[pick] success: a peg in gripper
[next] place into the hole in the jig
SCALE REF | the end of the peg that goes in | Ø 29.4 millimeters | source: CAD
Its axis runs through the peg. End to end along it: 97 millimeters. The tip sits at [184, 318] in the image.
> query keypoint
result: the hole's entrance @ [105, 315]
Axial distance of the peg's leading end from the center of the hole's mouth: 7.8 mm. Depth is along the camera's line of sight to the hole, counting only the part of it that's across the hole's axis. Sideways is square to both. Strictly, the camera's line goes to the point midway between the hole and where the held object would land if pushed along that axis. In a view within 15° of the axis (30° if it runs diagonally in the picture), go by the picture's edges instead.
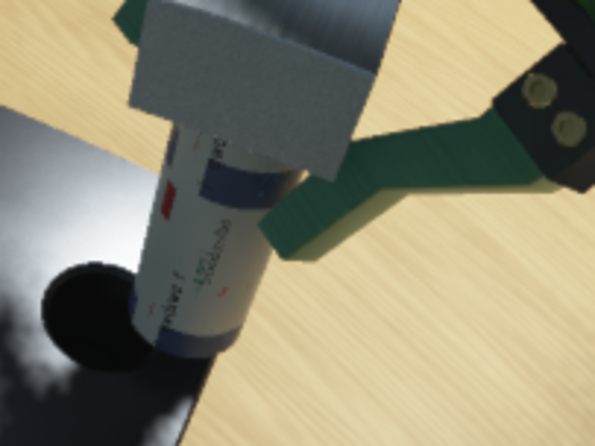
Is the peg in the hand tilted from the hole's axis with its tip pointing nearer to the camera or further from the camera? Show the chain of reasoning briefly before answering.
If it were straight, the peg would be seen about 36° from end-on
It's seen about 43° from end-on
Its back end leans 43 - 36 = 7° further from the camera, so its tip points nearer to the camera
=> Nearer
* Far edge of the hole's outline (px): [127, 275]
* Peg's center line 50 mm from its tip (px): [230, 171]
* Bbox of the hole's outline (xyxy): [48, 267, 161, 365]
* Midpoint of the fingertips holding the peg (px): [211, 130]
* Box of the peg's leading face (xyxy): [135, 282, 232, 356]
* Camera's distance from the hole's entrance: 24.6 cm
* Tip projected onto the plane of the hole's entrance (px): [175, 333]
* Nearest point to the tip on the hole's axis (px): [112, 299]
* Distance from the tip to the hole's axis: 19.0 mm
